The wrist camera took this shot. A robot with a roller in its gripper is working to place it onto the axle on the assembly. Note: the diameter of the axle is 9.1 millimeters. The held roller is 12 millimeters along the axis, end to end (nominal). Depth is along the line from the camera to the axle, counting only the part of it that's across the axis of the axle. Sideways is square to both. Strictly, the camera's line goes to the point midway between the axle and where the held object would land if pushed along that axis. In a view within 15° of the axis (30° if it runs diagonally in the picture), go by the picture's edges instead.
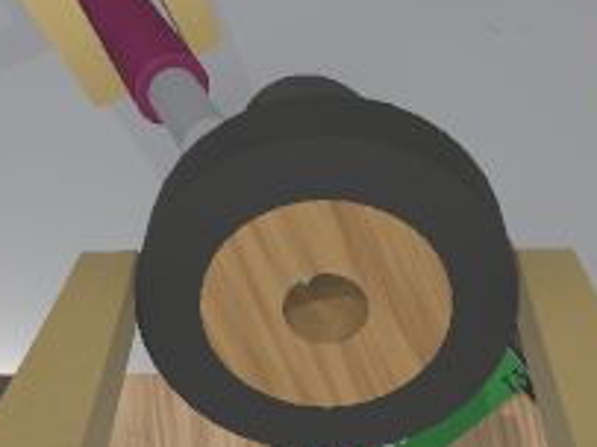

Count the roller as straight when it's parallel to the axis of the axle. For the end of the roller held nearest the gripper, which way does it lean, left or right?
left

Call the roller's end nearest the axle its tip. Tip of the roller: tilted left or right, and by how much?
Right by 19°

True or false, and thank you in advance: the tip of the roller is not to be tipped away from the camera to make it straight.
True

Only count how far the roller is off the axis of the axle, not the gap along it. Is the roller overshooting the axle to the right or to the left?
right

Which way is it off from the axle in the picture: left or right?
Right

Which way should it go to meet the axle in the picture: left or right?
Left

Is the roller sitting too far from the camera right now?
No

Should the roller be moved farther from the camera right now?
Yes

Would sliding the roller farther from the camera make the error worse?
No
